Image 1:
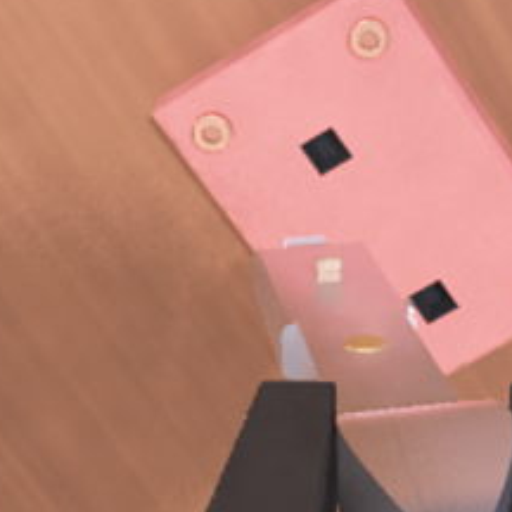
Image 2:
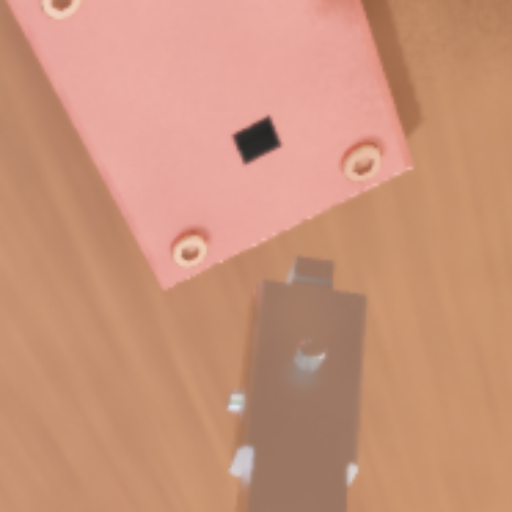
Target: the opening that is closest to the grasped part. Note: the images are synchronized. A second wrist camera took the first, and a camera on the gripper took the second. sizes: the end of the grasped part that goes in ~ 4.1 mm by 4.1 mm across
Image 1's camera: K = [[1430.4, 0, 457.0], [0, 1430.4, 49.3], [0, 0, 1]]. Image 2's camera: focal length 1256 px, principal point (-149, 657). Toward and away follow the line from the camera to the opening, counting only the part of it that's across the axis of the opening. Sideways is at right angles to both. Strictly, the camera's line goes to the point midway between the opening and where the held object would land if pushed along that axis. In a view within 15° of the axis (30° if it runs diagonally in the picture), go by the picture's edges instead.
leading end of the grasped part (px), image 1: (304, 255)
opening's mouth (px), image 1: (326, 151)
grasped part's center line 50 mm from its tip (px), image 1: (405, 457)
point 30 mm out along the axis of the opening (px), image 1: (301, 268)
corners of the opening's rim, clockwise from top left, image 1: (301, 146), (331, 128), (351, 156), (321, 174)
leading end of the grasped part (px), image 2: (309, 271)
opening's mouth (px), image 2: (256, 140)
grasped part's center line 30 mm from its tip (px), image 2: (290, 491)
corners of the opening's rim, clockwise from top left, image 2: (233, 135), (268, 116), (280, 145), (245, 163)
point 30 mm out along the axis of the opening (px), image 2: (316, 287)
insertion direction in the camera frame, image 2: [-0.01, -0.79, 0.62]
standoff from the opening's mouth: 27 mm
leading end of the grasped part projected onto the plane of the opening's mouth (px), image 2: (256, 140)
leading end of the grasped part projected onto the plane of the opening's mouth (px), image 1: (326, 151)
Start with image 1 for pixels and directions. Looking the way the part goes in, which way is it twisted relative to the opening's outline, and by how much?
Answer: Clockwise, 33°
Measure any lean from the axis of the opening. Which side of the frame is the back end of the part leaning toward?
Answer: Right
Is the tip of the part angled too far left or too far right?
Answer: Too far left
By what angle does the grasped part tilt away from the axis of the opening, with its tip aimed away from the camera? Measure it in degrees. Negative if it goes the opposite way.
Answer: 13
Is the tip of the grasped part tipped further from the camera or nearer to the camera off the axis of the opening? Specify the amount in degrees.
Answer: further, 13°
